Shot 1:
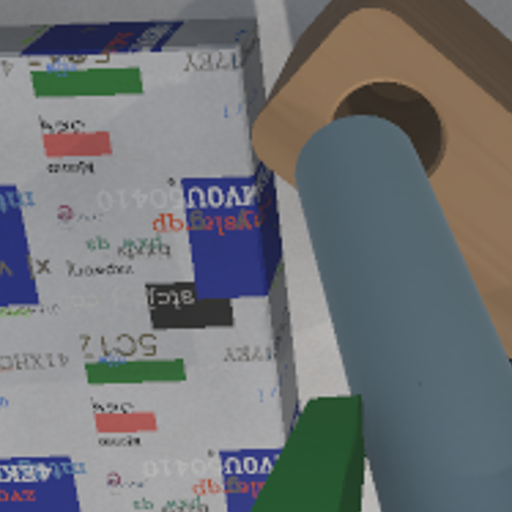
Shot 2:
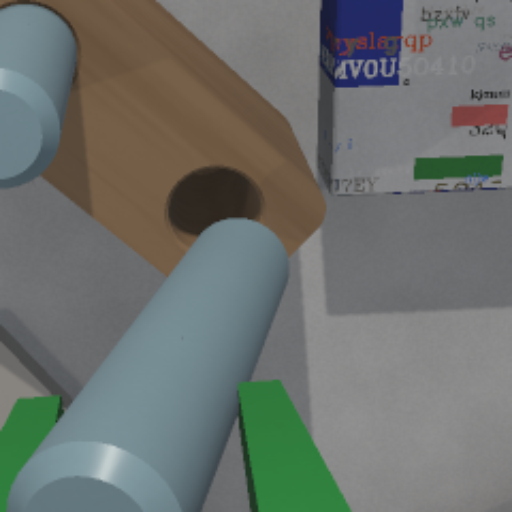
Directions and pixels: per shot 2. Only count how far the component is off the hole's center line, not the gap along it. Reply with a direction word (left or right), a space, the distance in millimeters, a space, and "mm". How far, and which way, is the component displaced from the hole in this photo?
right 2 mm
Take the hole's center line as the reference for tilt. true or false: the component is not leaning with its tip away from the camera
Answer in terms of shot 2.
false
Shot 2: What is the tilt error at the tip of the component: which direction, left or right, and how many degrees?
Right, 13°
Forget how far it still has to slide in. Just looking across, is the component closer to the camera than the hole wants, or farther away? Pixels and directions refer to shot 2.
farther away
